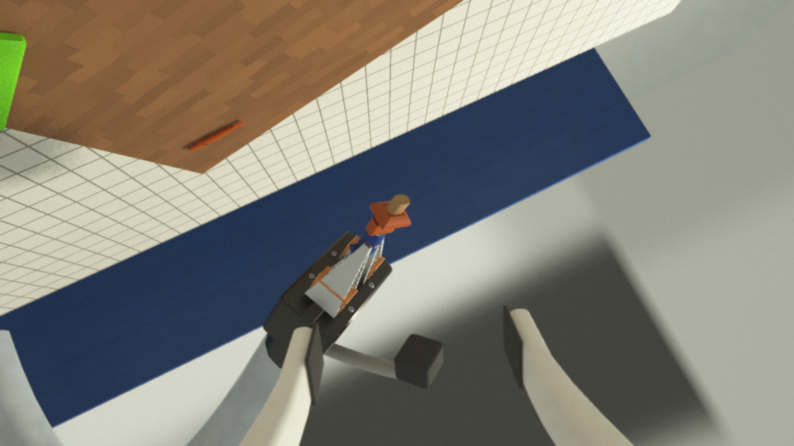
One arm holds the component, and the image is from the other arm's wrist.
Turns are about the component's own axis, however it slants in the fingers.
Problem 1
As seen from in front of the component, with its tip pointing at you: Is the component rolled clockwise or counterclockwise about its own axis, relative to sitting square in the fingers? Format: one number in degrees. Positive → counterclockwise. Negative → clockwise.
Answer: -29.9

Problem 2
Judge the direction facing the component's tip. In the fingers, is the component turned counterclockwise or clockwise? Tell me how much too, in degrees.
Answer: clockwise, 29.9°
